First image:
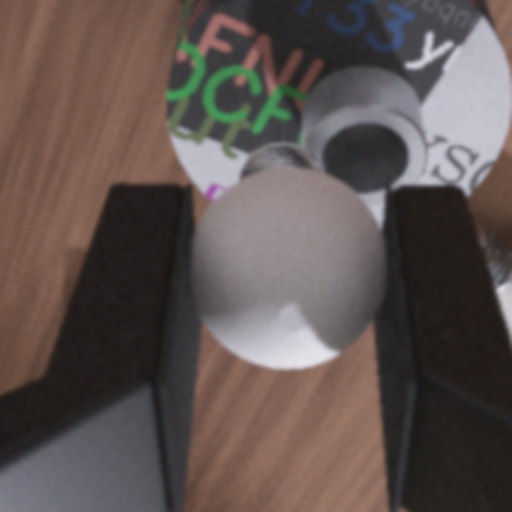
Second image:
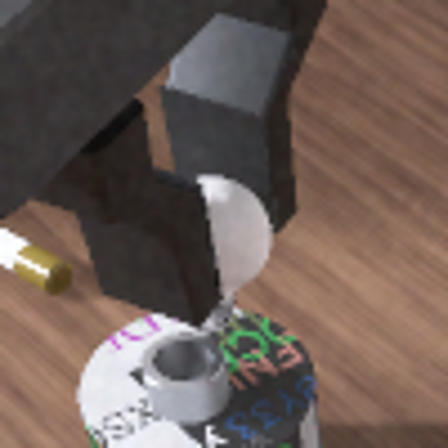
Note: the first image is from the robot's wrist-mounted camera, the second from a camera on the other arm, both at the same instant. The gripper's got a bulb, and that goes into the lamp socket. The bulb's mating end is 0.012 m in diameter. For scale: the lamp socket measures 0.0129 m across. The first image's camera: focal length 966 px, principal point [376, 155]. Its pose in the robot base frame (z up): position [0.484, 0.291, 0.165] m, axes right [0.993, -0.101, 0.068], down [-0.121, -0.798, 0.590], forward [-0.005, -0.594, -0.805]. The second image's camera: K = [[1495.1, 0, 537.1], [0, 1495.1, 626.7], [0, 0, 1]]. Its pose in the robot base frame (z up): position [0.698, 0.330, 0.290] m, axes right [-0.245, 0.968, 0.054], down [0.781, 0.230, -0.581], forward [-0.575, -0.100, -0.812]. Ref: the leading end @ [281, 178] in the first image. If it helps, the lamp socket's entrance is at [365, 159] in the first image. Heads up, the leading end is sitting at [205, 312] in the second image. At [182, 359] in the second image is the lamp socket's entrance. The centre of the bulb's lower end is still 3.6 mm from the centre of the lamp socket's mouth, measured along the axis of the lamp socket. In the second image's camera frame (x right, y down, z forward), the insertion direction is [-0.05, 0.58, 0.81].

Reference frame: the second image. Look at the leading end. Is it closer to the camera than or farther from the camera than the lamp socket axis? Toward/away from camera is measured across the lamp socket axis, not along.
farther
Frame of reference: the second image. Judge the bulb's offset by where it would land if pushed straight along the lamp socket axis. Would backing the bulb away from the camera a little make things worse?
Yes
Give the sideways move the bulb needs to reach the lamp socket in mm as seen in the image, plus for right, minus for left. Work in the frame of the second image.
-6.8 mm
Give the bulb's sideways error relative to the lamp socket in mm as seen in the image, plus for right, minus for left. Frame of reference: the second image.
+6.8 mm
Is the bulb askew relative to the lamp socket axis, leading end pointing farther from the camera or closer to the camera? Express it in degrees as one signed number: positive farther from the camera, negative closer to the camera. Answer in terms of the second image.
11
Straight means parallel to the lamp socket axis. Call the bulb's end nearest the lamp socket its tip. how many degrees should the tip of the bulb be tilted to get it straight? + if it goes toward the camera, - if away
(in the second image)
+11°
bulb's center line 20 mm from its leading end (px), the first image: [287, 242]
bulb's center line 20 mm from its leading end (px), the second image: [212, 253]
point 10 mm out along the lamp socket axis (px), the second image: [176, 326]
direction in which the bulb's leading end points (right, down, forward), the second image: [-0.26, 0.44, 0.86]
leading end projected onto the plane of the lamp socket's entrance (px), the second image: [207, 324]
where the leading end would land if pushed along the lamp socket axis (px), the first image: [281, 163]
